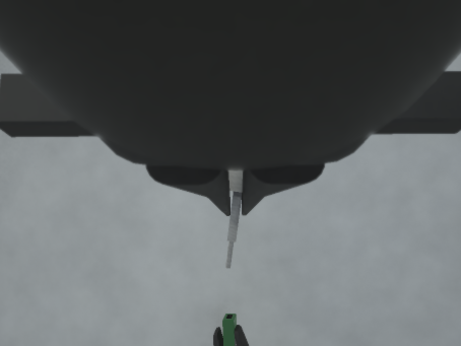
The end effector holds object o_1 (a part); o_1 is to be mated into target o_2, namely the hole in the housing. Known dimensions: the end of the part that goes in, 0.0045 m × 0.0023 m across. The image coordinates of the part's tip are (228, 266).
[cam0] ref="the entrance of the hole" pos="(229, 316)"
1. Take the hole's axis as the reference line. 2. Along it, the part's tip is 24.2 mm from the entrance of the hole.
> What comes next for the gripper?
Swing the part's tail end 9° left and 2° to the far side, pivoting on its tip. Twist it 9° clockwise, as seen from its tail end. Shift the part 2.0 mm to the near side. Then slide it straight in.
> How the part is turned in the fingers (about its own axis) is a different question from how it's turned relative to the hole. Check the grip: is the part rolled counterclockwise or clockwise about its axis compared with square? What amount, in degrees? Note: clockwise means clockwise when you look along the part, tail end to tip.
Unclear from this view: probably between 12° clockwise and 38° counterclockwise. A closer look or another angle would help.
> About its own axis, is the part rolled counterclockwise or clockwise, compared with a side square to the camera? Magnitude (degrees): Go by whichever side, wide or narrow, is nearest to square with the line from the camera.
Can't tell exactly from this view: somewhere between 15° clockwise and 34° counterclockwise. A closer look or another angle would help.
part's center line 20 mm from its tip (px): (233, 225)
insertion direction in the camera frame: [0.03, 0.98, 0.21]
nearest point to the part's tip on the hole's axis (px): (227, 268)
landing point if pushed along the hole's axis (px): (230, 314)
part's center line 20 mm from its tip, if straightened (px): (226, 225)
